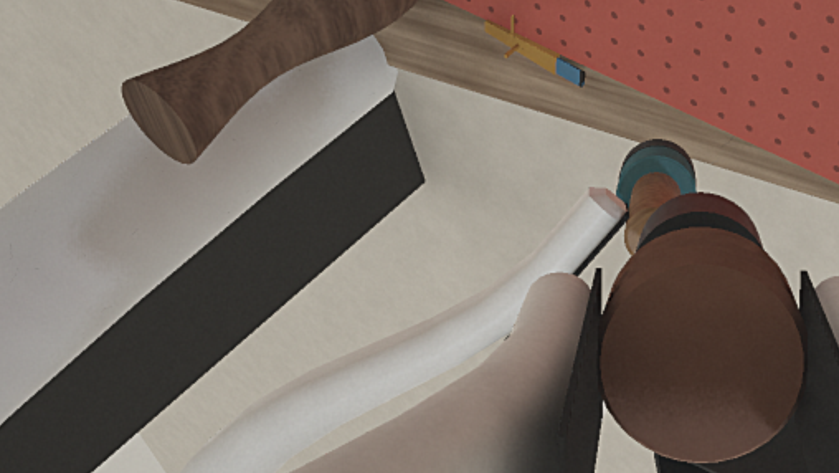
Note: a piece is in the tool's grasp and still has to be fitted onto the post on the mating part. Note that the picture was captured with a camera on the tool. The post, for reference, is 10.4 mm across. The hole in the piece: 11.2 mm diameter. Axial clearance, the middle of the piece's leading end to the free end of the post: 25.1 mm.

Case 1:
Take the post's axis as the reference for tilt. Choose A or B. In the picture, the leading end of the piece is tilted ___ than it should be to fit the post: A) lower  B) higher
A

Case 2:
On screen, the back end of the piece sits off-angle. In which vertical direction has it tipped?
Up

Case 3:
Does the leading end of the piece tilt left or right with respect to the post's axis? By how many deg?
right, 1 deg

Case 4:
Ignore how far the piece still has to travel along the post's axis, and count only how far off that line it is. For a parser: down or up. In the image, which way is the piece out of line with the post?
up

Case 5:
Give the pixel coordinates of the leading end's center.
(699, 253)

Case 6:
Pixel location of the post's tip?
(653, 237)

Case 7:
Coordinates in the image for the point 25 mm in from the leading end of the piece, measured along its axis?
(700, 287)

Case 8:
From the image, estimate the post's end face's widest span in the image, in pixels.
51 px

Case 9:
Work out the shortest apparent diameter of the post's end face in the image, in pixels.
50 px

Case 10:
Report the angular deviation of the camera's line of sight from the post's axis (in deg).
12 deg

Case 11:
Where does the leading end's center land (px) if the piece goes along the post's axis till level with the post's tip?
(696, 221)
